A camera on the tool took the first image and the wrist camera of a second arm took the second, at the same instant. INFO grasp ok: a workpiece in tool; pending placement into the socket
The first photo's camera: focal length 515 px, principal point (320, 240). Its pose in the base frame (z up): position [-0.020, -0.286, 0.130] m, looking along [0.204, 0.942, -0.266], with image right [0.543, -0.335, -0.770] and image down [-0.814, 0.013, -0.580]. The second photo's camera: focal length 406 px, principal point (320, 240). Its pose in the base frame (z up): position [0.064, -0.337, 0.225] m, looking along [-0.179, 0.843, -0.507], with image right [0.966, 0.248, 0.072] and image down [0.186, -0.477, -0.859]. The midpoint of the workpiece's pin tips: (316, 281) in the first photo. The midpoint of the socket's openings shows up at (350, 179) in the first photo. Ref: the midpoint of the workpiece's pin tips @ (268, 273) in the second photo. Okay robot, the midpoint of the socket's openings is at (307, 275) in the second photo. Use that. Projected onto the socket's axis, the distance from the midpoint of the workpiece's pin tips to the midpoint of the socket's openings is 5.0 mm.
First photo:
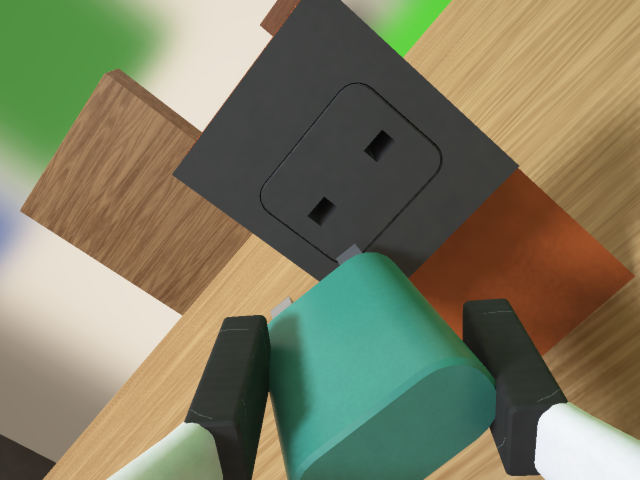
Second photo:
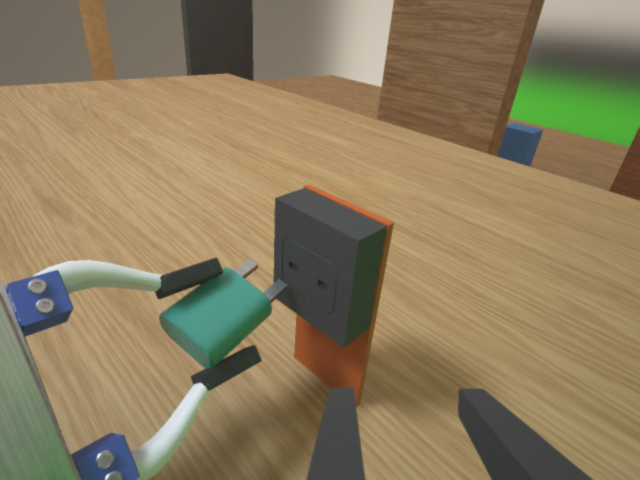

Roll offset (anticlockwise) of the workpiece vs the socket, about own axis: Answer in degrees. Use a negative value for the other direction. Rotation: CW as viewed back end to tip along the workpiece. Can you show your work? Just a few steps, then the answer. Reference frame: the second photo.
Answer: Across its tip, its midline runs from (250, 259) to (287, 286)
Matched to the socket, that would run from (250, 264) to (287, 282)
So it's rolled about 14° clockwise
=> -14
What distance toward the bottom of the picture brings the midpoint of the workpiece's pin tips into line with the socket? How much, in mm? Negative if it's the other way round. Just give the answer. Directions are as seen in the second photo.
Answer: 11.0
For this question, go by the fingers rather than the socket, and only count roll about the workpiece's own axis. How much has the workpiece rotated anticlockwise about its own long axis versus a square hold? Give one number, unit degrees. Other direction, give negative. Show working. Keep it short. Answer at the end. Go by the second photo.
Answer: Across its tip, its midline runs from (250, 259) to (287, 286)
Square in the fingers, that would run from (253, 253) to (283, 292)
So it's rolled about 31° anticlockwise
=> 31
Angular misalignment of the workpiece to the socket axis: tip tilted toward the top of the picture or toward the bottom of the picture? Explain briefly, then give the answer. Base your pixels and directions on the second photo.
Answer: Tip at (268, 273)
50 mm back along its center line: (200, 328)
If it were straight, that would be at (190, 311)
The difference has a component of 19.9 px toward the bottom of the picture
At about 2.03 px/mm, that's 19.9 / 2.03 = 9.8 mm
Its back end leans asin(9.8 / 50) = 11° that way, so its tip points toward the top of the picture
=> up
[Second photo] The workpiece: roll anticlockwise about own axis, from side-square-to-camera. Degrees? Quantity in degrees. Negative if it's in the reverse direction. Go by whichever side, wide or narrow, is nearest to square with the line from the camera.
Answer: 26
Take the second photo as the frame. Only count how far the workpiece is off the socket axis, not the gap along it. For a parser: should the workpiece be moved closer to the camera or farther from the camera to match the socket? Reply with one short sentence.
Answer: It should be moved closer to the camera.
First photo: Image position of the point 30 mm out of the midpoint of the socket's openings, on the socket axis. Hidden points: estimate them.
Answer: (362, 221)
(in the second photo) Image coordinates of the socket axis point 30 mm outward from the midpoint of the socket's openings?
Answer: (263, 299)
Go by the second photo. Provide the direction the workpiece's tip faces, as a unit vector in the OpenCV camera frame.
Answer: [0.59, -0.49, 0.64]
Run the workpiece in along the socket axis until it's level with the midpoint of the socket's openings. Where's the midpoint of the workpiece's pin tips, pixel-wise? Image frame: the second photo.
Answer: (275, 269)
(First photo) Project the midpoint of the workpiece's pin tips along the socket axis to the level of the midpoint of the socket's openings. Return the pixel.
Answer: (316, 273)
